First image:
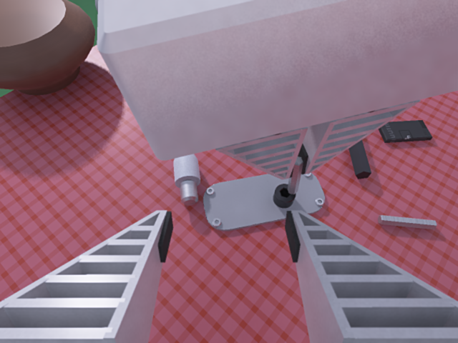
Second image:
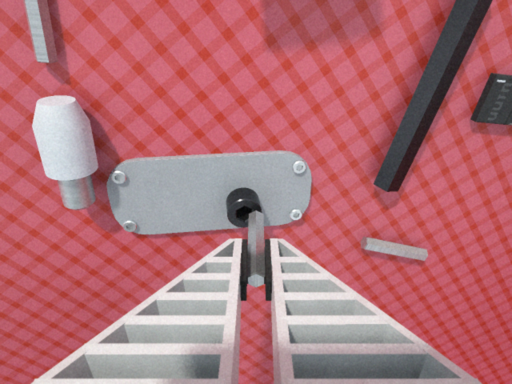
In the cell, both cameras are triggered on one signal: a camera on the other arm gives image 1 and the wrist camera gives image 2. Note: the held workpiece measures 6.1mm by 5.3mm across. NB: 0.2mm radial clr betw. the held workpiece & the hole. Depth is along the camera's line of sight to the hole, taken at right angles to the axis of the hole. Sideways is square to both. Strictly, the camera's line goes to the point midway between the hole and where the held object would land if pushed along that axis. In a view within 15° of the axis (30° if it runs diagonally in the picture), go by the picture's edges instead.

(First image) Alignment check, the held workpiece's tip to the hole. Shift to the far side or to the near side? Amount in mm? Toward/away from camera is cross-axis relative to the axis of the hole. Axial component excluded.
2.1 mm to the near side
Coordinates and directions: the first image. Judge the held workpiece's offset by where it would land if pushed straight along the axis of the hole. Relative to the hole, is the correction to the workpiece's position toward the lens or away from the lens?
Toward the lens
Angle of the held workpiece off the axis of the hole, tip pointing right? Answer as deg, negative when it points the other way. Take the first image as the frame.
5.8
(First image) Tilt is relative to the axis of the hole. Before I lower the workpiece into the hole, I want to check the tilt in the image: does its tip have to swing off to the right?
No
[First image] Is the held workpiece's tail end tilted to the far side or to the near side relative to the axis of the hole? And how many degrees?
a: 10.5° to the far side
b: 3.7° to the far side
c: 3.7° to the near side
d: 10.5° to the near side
c
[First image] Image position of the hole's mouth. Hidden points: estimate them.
(285, 192)
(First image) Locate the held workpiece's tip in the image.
(292, 190)
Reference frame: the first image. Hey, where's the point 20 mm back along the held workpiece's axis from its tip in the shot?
(295, 172)
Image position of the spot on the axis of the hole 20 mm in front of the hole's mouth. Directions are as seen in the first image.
(291, 174)
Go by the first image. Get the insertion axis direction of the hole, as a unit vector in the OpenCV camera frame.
[-0.02, 0.54, 0.84]
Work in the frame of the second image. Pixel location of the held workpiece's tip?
(256, 216)
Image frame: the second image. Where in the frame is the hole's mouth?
(244, 214)
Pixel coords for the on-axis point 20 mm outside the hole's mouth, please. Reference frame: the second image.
(250, 249)
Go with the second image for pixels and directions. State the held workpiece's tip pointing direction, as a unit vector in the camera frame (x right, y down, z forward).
[0.00, -0.51, 0.86]
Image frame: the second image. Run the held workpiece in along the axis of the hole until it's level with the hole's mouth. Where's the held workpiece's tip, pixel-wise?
(255, 214)
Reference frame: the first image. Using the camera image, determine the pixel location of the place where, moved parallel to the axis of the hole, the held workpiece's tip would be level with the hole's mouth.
(291, 191)
